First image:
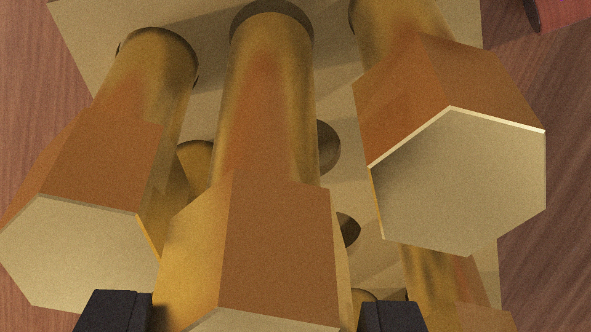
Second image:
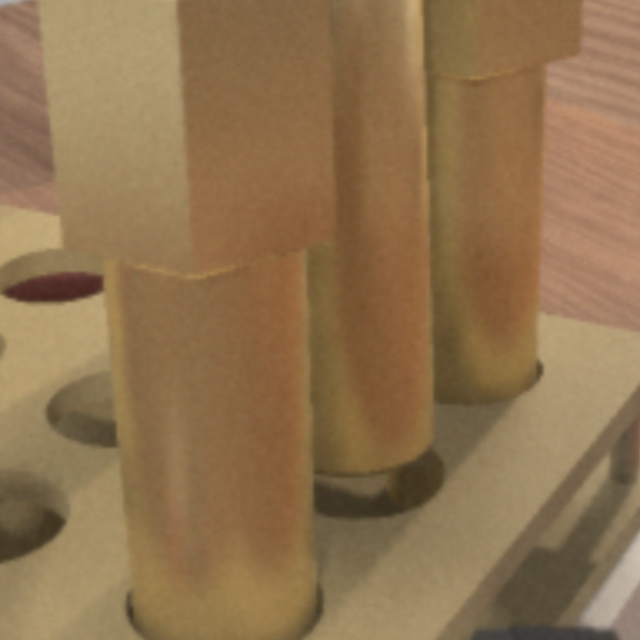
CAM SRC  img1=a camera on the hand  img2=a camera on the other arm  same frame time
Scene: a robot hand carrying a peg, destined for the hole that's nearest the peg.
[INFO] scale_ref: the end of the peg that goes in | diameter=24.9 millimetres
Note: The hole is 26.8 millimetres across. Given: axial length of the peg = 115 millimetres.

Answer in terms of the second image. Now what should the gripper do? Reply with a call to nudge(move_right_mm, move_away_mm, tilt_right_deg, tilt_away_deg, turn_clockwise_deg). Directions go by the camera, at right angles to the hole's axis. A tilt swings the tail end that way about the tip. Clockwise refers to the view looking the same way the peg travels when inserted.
nudge(0.5, -0.4, 2, -2, 0)
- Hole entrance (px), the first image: (271, 39)
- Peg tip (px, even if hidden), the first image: (271, 47)
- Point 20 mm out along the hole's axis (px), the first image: (270, 68)
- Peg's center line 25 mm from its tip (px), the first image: (269, 89)
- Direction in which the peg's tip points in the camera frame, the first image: [-0.01, -0.61, 0.79]
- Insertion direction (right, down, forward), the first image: [-0.01, -0.58, 0.82]
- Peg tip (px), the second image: (351, 443)
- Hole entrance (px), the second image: (355, 470)
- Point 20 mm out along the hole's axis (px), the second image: (352, 354)
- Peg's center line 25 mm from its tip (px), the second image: (343, 292)
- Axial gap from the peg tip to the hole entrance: 5 mm
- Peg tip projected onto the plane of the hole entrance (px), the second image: (351, 469)
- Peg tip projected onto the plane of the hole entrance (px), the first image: (271, 41)
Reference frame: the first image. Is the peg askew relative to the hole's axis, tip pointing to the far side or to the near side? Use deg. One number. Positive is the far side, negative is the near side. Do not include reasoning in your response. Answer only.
-2
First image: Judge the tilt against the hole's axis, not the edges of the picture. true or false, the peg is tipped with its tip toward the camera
true
